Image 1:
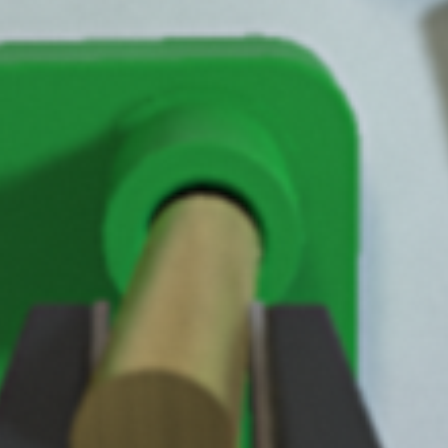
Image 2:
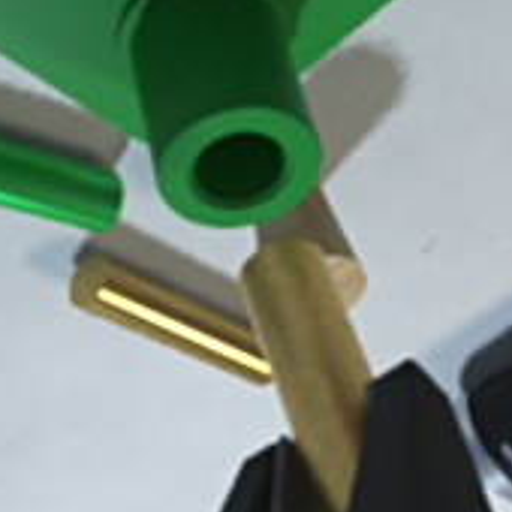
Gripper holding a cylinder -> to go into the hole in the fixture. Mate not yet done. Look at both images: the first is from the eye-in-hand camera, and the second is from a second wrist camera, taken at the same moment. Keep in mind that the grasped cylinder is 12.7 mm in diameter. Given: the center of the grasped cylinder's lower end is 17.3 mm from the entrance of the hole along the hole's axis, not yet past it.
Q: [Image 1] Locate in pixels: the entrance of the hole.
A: [201, 241]
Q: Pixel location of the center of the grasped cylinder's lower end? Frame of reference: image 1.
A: [202, 252]
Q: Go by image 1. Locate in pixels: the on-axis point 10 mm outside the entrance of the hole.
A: [202, 263]
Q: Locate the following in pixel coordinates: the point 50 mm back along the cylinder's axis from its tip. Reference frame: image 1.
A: [162, 413]
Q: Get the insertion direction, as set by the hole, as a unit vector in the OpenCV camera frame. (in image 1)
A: [0.00, -0.31, 0.95]
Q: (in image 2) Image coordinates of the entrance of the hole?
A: [241, 172]
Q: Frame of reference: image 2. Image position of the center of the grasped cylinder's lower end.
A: [281, 271]
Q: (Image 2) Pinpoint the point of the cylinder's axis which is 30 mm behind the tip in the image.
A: [347, 442]
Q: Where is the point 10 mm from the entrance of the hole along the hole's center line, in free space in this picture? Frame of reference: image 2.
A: [255, 222]
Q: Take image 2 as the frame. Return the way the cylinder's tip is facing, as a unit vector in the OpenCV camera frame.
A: [-0.31, -0.79, 0.53]
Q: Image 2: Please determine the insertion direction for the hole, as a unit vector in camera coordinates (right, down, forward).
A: [-0.24, -0.83, 0.51]
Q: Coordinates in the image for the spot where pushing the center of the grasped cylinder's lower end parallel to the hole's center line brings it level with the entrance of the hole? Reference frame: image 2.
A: [256, 182]
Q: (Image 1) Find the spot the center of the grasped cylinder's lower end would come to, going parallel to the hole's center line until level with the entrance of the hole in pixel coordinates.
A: [200, 214]
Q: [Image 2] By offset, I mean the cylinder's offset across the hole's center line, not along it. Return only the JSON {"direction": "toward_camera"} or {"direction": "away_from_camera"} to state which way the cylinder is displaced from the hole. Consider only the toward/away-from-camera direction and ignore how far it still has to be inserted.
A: {"direction": "away_from_camera"}
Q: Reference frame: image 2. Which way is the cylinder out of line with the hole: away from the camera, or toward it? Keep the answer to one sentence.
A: It is out of line away from the camera.
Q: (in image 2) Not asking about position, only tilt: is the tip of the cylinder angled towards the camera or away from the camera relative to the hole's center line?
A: away
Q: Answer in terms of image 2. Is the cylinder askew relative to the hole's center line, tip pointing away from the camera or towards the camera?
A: away
